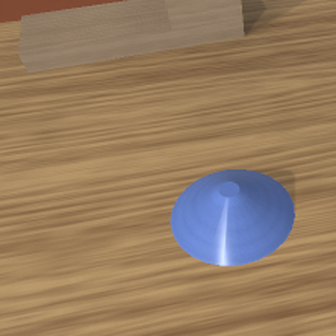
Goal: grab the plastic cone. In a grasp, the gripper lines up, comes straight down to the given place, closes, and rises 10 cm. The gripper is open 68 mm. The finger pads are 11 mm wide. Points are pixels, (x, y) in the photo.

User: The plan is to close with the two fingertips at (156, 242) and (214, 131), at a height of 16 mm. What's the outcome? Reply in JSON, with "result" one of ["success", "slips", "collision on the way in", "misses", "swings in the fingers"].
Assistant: {"result": "misses"}
